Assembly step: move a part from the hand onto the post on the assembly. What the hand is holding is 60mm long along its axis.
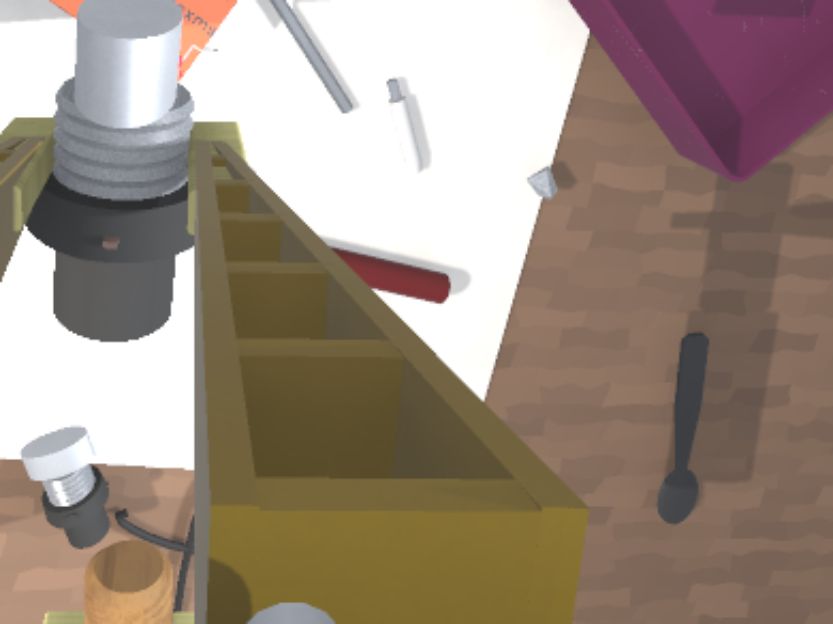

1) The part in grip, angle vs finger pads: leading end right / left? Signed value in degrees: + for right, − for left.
-3
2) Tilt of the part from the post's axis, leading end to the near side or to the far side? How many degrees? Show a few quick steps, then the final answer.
If it were straight, the part would be seen about 63° from end-on
It's seen about 56° from end-on
Its rear end leans 63 - 56 = 7° to the near side, so its leading end points to the far side
=> 7 deg to the far side
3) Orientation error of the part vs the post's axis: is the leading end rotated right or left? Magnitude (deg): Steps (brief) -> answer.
Leading end at x=112, y=306
50 mm back along its center line: x=127, y=66
If it were straight, that would be at x=114, y=58
The difference has a component of 13.2 px right
At about 5.54 px/mm, that's 13.2 / 5.54 = 2.4 mm
Its rear end leans asin(2.4 / 50) = 3° that way, so its leading end points left
=> 3 deg left
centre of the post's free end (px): x=129, y=565
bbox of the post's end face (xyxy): [94, 540, 163, 592]
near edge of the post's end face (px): x=129, y=593
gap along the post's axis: 58.5 mm
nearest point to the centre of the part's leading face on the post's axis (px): x=132, y=310
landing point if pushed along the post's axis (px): x=110, y=560
